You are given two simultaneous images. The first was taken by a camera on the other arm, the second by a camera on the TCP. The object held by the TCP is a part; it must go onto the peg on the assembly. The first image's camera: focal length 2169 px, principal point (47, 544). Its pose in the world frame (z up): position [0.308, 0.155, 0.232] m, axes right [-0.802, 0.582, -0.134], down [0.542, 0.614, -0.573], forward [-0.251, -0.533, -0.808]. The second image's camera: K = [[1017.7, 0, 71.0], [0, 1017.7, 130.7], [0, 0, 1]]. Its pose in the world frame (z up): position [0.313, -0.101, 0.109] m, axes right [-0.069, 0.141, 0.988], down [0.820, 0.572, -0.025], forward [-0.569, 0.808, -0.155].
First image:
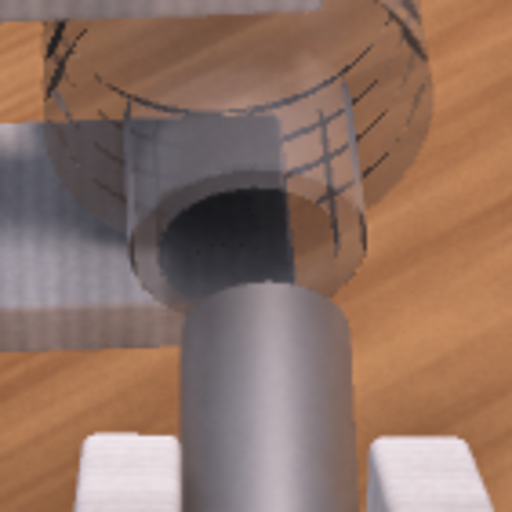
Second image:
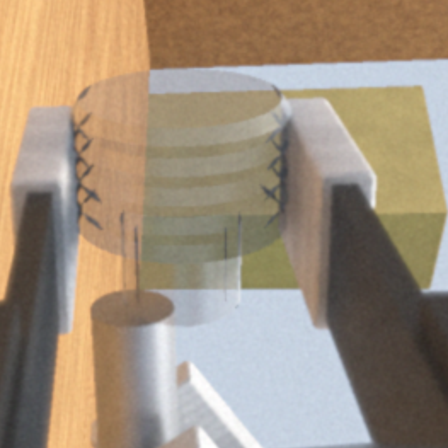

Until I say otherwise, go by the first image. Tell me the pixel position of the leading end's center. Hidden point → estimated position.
(248, 250)
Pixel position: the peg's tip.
(265, 338)
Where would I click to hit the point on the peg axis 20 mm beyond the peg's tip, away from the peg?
(261, 166)
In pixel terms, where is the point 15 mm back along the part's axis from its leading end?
(237, 118)
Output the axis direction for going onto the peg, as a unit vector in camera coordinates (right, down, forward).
[-0.04, 0.83, -0.56]
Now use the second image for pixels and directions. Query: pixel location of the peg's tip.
(132, 307)
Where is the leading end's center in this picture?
(181, 297)
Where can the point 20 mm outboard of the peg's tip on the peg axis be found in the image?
(127, 197)
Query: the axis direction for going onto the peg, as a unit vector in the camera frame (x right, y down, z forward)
[0.06, 0.96, 0.28]
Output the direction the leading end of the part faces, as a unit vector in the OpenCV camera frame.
[0.04, 0.94, 0.33]
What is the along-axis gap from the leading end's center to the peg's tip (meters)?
0.0025
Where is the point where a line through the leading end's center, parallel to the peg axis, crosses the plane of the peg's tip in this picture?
(181, 310)
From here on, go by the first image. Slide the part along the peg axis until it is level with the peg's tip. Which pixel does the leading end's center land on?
(248, 273)
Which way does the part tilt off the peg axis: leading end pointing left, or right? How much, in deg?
3° right
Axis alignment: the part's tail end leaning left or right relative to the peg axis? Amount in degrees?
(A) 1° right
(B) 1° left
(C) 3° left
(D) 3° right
C
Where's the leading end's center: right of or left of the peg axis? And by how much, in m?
0.0013 m left
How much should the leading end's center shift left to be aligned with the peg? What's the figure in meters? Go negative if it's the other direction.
-0.0013
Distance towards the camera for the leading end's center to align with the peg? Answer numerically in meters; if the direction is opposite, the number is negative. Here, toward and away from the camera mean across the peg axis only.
-0.0083
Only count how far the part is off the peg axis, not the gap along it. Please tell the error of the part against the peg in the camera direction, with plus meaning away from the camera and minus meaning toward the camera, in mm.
-8.3 mm
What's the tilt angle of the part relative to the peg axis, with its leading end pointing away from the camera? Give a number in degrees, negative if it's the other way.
1
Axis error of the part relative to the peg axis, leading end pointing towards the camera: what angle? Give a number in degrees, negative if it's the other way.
-1
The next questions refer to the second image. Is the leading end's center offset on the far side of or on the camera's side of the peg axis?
Camera's side
